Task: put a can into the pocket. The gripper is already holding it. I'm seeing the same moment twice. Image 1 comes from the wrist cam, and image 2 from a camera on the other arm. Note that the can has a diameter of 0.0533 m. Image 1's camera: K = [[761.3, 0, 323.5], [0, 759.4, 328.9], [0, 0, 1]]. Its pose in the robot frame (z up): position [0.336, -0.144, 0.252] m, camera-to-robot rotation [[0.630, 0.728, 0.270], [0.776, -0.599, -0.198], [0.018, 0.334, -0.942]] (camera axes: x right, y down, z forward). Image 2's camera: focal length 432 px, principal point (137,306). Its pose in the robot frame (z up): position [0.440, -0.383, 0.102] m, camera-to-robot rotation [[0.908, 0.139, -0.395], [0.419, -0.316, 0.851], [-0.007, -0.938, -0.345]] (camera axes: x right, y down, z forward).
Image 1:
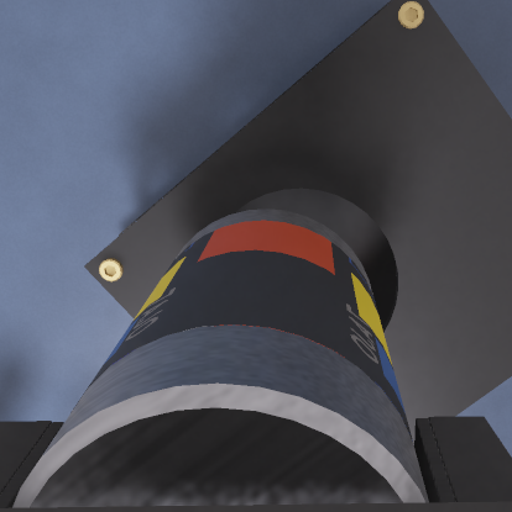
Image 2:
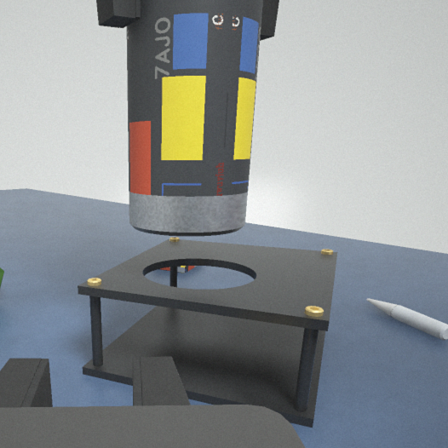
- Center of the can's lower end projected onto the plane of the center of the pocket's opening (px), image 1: (272,286)

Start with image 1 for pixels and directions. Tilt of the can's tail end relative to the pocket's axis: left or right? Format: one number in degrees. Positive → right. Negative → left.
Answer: 0
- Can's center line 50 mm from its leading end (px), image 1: (255,392)
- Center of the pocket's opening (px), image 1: (300,286)
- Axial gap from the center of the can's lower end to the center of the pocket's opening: 23.1 mm
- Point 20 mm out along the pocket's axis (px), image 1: (299,308)
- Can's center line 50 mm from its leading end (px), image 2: (190,108)
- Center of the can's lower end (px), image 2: (186,226)
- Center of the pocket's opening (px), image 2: (198,272)
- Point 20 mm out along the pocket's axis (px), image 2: (200,231)
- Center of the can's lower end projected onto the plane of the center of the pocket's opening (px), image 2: (184,274)
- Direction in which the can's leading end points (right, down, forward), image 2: [0.01, 0.94, 0.35]
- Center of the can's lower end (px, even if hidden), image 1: (268,311)

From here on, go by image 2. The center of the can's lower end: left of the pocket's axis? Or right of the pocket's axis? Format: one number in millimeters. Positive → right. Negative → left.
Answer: -6.7

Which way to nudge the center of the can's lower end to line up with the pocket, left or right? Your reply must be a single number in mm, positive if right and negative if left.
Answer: 6.7

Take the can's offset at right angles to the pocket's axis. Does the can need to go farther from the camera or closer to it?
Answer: Farther from the camera, by 4.2 mm.

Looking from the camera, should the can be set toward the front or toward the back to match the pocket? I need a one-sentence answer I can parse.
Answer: It should be set toward the back.
